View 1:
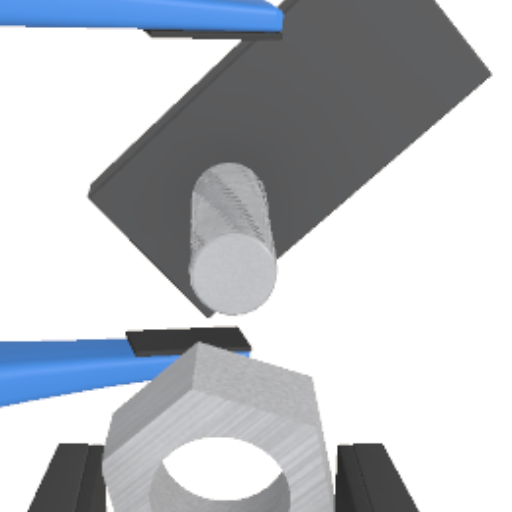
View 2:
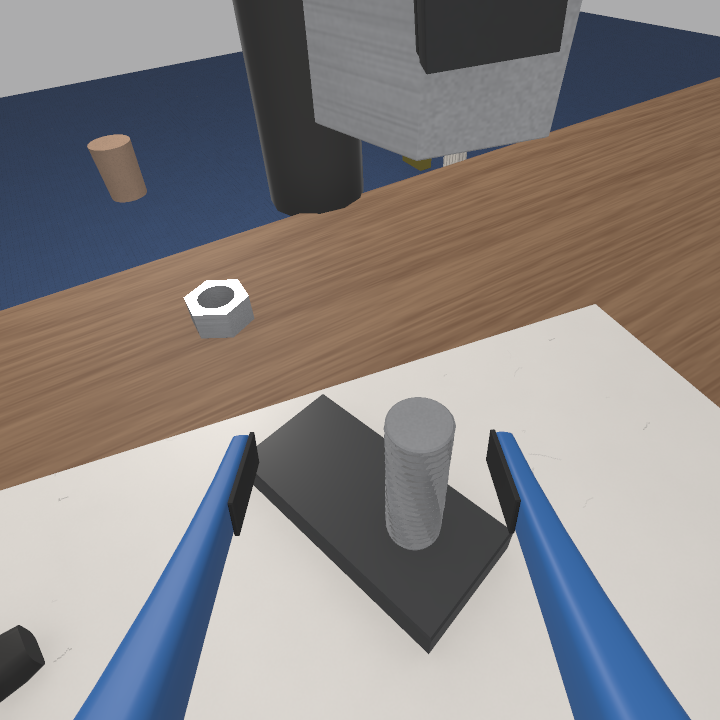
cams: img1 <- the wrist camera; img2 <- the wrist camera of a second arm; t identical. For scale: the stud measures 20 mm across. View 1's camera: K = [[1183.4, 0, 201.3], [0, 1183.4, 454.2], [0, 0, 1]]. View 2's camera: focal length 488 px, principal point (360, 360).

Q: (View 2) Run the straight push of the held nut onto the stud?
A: Not yet. Swing the held nut's tail end 3 degrees away from the camera, pivoting on its leading end. Move the held nut 1 mm right and 4 mm away from the camera. Then guide it straight on.
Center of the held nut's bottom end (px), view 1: (223, 444)
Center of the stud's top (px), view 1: (233, 275)
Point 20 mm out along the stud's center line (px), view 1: (236, 309)
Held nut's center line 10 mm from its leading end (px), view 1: (221, 475)
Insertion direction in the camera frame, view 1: [0.00, -0.48, 0.88]
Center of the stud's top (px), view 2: (419, 422)
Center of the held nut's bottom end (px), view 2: (435, 104)
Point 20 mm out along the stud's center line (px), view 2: (422, 372)
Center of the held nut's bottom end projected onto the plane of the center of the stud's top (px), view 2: (416, 433)
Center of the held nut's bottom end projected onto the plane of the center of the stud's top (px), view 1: (217, 269)
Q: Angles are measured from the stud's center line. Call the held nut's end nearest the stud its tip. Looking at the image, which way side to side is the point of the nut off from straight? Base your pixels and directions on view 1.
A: Right
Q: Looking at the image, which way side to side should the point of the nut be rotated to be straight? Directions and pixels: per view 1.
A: Left
